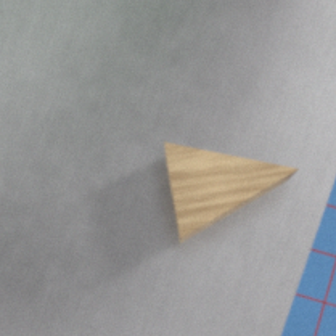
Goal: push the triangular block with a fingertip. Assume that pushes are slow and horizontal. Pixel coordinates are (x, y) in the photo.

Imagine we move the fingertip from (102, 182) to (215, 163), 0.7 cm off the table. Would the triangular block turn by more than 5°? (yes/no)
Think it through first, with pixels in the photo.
In the photo, it goes mostly right.
The center of mass is at (212, 188).
The push's line passes above the center of mass.
Pushing right, above the center of mass, turns it clockwise.
Answer: yes
